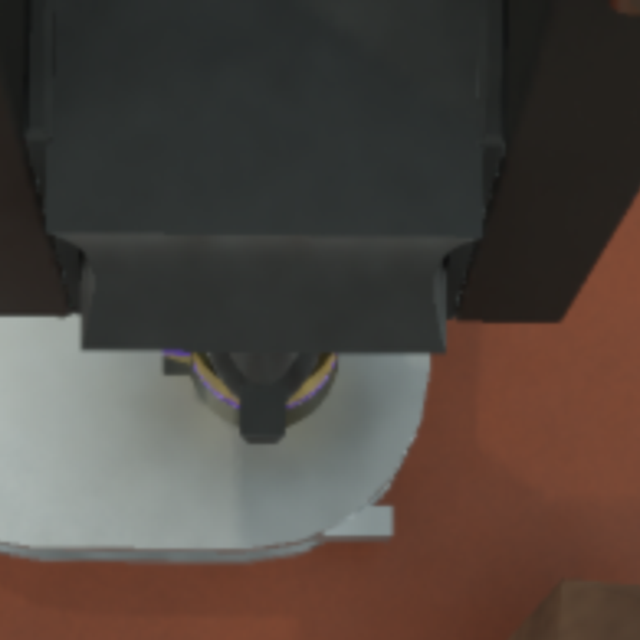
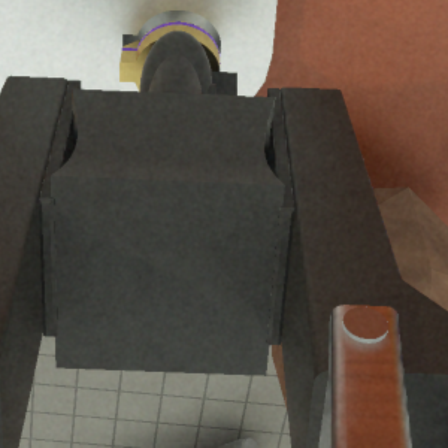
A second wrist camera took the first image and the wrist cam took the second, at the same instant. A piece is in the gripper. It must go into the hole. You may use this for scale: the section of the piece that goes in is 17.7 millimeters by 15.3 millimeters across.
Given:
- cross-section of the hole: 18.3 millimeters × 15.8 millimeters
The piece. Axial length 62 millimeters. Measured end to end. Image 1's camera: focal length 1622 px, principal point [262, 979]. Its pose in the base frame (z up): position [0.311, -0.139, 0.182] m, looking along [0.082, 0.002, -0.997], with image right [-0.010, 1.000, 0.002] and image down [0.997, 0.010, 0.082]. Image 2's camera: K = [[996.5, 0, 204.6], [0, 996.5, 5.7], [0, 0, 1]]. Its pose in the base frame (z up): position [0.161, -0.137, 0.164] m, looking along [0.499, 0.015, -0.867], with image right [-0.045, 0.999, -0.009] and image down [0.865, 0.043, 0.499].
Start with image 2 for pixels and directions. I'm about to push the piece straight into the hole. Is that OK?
Not yet. Swing the piece's back end 3.9° away from the camera, pivoting on its leading end. Then guide it straight in.
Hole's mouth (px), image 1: [263, 353]
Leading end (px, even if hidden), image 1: [263, 352]
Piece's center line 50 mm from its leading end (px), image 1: [265, 94]
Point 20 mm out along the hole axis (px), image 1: [263, 287]
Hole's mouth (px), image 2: [178, 47]
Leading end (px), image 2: [178, 48]
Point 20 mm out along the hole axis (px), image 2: [174, 111]
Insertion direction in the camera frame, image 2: [0.01, -0.50, 0.87]
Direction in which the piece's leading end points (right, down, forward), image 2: [0.01, -0.44, 0.90]
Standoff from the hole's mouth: 0 mm
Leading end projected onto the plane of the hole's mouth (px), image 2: [178, 47]
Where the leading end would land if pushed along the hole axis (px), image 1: [263, 353]
